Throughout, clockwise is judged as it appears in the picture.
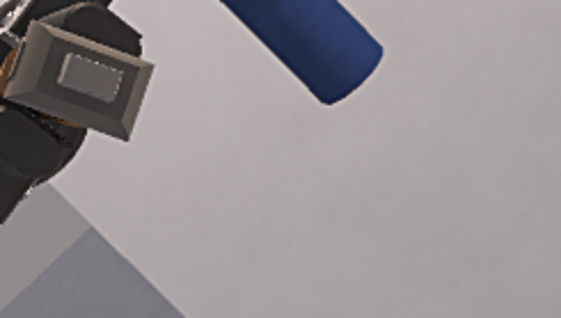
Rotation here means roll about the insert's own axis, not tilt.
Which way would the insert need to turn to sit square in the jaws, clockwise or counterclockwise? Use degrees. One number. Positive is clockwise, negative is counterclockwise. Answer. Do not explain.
17.6
